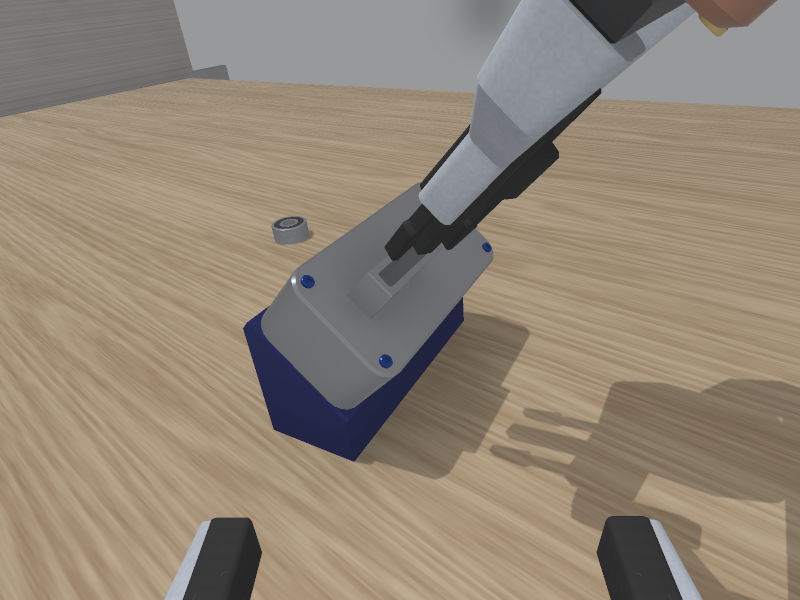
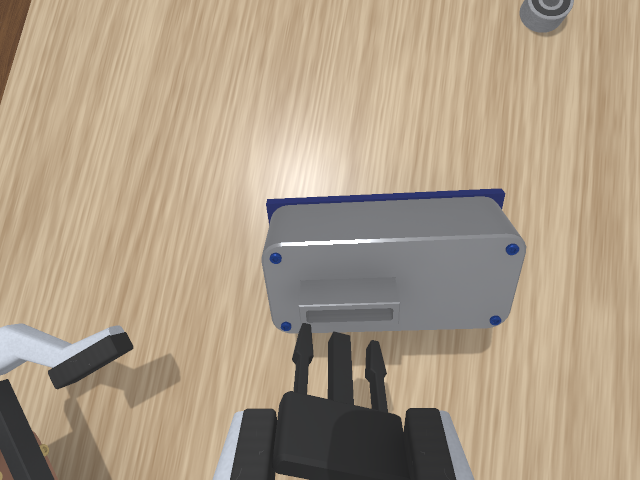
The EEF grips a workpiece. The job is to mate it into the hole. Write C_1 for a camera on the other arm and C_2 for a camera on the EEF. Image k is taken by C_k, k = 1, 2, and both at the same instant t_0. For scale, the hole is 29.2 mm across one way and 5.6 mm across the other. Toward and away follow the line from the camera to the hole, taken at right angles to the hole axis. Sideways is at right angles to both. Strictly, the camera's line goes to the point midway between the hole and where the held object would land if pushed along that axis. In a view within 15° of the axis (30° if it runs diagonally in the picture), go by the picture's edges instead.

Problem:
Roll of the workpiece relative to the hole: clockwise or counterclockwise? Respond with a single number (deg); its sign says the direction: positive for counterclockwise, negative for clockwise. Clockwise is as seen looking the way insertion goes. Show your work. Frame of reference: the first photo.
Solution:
Across its tip, its midline runs from (415, 240) to (424, 254)
Matched to the hole, that would run from (413, 241) to (425, 253)
So it's rolled about 22° clockwise
Answer: -22

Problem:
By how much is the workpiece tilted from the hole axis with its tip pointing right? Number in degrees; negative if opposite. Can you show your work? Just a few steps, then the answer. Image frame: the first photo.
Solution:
Tip at (419, 247)
10 mm back along its center line: (439, 227)
If it were straight, that would be at (439, 227)
The difference has a component of 0.0 px right
At about 3.57 px/mm, that's 0.0 / 3.57 = 0.0 mm
Its rear end leans asin(0.0 / 10) = 0° that way
Answer: 0

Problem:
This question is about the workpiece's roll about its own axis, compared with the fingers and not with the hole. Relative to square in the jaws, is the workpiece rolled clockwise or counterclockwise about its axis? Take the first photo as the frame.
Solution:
clockwise

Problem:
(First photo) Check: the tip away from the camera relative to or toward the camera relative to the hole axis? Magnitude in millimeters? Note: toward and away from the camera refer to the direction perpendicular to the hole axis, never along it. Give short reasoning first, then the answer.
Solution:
The first photo: tip at (419, 247), hole at (408, 259)
The second photo: tip at (339, 337), hole at (349, 315)
Let g be the gap along the axis, d the offset away from the first photo's camera, and s the offset to the right in the first photo
s ≈ 0.2 mm
In the first photo it looks 4.8 mm out along the axis: 0.76 g + 0.65 d = 4.8
In the second photo it looks -3.6 mm across the axis (right is positive): 1.0 d + 0.03 s = -3.6
Solving: g = 9.4 mm, d = -3.6 mm
Answer: 3.6 mm toward

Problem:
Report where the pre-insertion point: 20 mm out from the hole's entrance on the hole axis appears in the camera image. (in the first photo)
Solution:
(445, 220)

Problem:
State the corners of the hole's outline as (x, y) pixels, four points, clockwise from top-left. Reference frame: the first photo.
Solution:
(377, 274), (423, 233), (435, 245), (390, 287)

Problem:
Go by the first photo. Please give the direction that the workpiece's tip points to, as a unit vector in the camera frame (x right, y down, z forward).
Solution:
[-0.52, 0.50, 0.70]

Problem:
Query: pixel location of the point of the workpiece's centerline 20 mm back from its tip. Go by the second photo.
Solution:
(340, 391)

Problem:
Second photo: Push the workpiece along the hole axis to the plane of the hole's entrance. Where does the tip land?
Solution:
(338, 316)

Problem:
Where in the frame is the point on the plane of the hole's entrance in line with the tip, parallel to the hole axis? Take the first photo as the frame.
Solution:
(403, 265)
